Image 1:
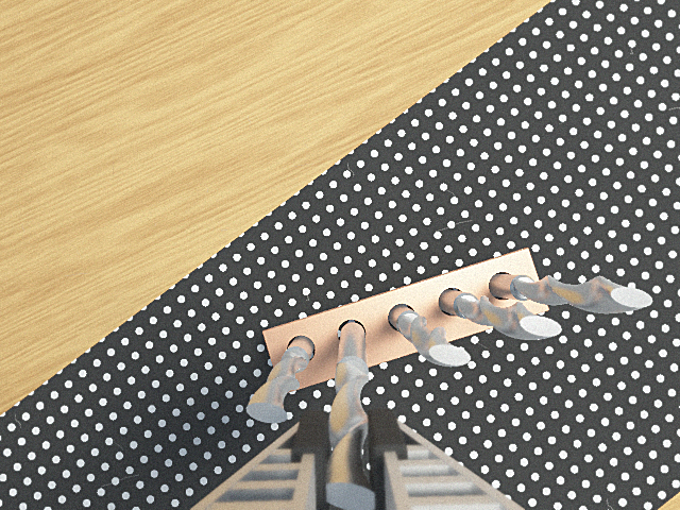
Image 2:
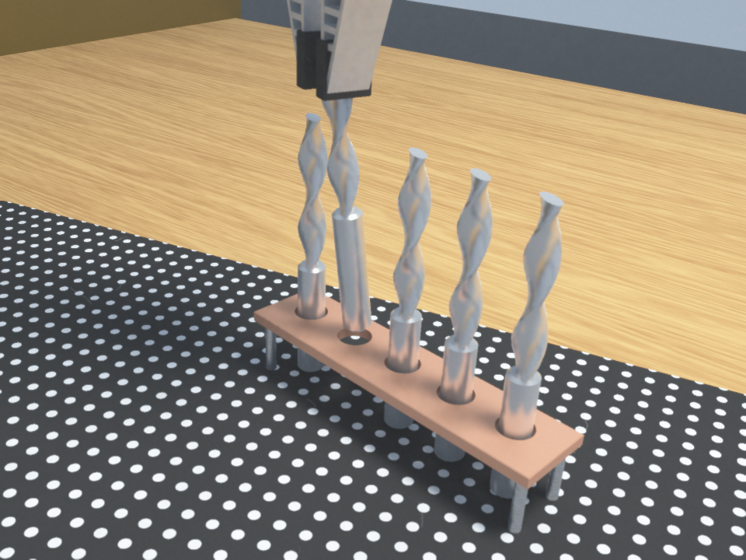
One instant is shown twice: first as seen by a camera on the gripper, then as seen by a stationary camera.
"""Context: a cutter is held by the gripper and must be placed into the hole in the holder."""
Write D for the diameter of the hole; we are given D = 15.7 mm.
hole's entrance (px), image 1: (351, 333)
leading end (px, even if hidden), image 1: (352, 333)
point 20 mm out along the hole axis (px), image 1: (352, 340)
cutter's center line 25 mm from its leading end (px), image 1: (352, 348)
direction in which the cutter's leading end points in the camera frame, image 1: [0.04, -0.07, 1.00]
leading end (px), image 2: (357, 325)
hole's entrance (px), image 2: (354, 335)
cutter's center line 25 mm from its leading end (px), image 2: (352, 276)
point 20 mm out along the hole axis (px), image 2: (356, 296)
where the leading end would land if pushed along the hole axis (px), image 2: (357, 335)
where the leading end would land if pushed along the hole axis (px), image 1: (352, 332)

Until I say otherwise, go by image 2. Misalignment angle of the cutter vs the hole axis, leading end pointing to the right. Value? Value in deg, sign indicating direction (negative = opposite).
6

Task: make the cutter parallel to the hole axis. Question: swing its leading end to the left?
yes

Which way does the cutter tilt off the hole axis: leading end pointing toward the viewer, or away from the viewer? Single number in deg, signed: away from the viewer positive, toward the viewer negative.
1

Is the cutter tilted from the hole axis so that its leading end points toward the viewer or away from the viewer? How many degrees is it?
1° away

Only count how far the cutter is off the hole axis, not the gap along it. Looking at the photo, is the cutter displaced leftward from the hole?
No

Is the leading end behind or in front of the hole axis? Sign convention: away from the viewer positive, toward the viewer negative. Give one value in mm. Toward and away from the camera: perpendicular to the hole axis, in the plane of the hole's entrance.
0.0

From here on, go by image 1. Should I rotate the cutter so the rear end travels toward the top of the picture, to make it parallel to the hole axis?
yes

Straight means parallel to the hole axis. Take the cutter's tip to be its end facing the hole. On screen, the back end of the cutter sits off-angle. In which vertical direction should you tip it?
Up
